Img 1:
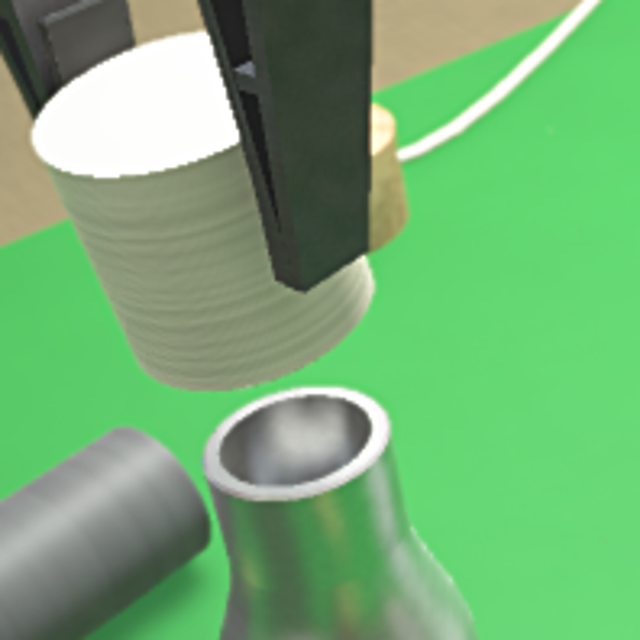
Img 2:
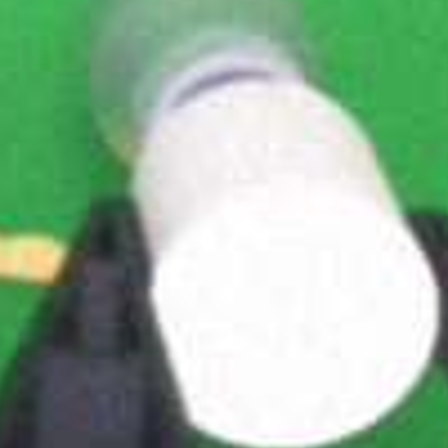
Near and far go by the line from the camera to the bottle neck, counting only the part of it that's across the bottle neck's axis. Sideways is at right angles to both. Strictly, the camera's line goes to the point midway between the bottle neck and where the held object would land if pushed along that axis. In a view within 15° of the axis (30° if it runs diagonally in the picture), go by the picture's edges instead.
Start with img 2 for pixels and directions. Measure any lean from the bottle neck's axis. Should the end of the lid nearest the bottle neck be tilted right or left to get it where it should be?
left
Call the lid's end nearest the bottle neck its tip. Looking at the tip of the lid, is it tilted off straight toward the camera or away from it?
Toward
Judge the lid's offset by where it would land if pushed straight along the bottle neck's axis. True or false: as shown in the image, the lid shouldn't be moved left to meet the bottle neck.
True
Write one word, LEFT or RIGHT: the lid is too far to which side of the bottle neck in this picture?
LEFT
